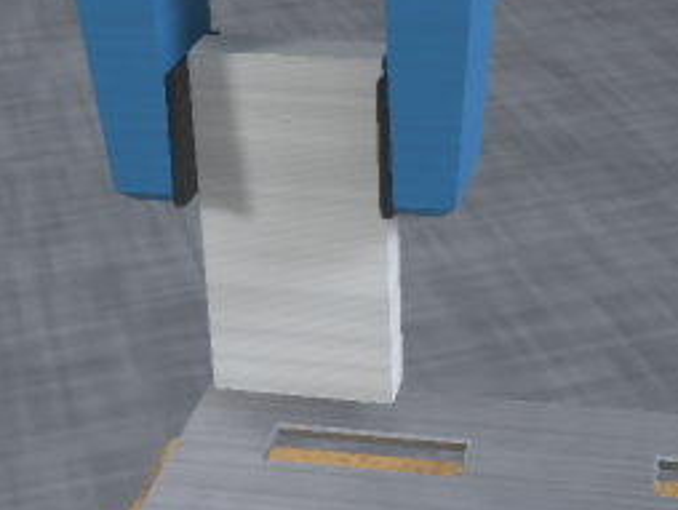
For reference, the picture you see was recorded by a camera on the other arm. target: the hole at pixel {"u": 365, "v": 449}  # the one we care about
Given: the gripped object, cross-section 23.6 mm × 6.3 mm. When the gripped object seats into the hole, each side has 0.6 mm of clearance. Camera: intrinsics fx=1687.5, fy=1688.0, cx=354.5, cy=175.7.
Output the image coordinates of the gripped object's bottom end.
(308, 384)
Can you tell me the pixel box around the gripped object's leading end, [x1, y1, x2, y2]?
[214, 364, 402, 405]
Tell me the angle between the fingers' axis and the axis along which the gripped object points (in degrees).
3°
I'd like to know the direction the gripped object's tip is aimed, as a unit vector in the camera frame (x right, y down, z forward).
[0.04, 0.91, 0.42]
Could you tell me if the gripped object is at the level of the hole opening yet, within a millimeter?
no
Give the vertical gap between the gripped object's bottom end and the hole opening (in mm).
3.5 mm
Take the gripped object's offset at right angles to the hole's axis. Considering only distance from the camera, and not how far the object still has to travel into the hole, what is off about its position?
It is too far from the camera
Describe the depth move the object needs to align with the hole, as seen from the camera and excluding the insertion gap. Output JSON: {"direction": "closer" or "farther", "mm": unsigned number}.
{"direction": "closer", "mm": 10.6}
